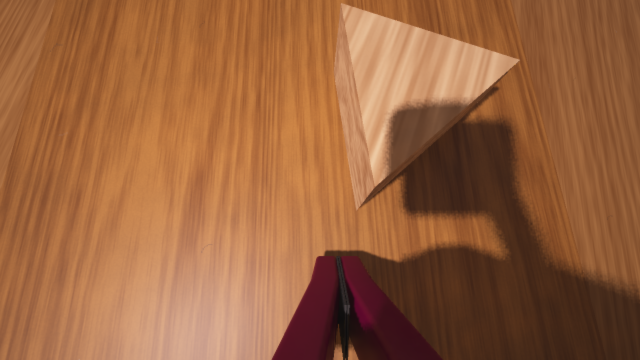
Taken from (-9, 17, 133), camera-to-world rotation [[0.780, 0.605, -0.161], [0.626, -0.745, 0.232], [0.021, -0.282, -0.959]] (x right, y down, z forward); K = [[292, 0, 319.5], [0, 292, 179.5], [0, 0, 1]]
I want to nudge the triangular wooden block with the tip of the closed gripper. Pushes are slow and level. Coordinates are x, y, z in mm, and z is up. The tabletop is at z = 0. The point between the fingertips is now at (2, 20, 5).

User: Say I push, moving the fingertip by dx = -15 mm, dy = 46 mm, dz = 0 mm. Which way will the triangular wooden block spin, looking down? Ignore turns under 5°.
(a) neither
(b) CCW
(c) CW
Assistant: a
